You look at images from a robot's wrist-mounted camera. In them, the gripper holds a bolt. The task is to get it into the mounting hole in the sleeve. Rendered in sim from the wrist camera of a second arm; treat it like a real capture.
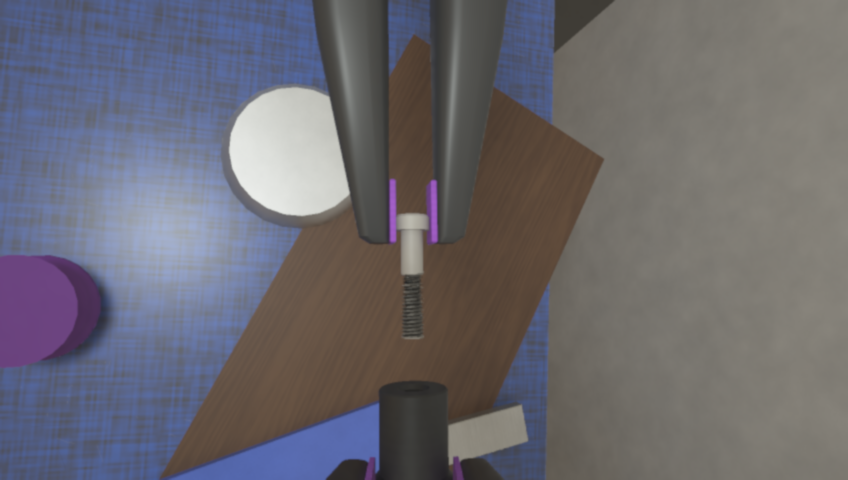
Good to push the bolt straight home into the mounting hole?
Yes. It's lined up and straight, so guide it straight in.
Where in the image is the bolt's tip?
[412, 337]
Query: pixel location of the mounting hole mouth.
[413, 387]
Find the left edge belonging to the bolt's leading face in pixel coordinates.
[401, 337]
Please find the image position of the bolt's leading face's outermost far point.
[412, 336]
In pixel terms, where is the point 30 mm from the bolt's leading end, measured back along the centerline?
[411, 223]
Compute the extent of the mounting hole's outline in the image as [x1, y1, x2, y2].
[401, 384, 425, 390]
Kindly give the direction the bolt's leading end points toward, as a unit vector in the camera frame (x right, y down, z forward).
[0.01, 1.00, -0.08]
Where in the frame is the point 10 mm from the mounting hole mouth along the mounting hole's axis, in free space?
[412, 348]
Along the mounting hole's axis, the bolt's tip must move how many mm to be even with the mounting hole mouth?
12.7 mm
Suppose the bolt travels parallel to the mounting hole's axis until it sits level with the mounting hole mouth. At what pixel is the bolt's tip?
[413, 387]
